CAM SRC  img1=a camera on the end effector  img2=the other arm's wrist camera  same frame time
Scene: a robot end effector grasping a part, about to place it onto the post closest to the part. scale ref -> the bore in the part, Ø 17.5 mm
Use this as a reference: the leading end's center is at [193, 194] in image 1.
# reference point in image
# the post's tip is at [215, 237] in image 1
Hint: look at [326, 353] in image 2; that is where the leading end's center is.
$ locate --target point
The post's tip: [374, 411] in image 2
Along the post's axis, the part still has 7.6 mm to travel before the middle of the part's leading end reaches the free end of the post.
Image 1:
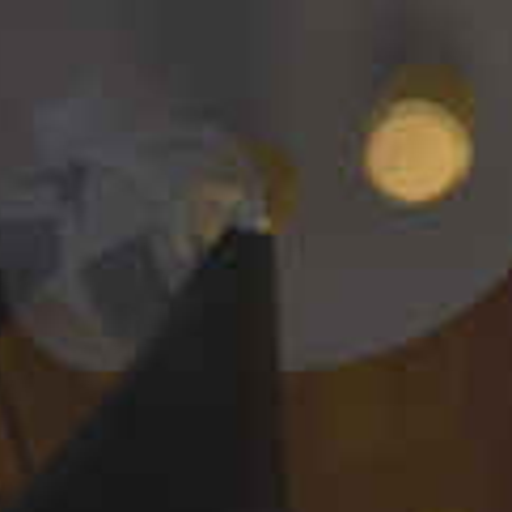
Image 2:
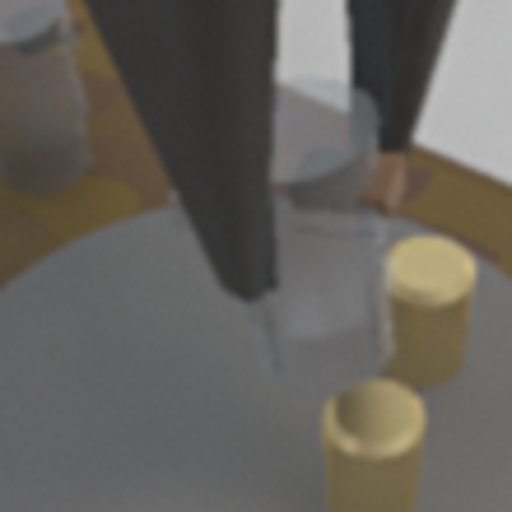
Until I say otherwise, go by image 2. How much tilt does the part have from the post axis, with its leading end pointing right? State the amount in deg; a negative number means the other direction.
6

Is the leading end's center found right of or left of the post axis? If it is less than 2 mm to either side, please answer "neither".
left

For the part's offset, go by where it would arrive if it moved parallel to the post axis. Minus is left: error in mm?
-8.1 mm

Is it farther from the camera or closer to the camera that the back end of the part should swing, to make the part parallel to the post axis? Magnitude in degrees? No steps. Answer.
6° closer

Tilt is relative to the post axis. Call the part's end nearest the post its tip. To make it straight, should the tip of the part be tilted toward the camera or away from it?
The tip should be tilted 6° away from the camera.

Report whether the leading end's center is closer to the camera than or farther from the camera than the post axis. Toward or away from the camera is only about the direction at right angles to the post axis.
farther
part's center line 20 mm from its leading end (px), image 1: [152, 224]
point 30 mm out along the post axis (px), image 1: [158, 322]
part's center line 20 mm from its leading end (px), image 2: [310, 256]
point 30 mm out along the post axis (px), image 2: [378, 283]
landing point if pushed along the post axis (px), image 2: [326, 382]
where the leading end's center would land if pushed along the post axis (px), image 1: [207, 177]

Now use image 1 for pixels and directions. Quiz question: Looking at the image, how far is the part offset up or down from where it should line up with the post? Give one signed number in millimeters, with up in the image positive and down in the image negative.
+10.2 mm

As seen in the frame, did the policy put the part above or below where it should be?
Above
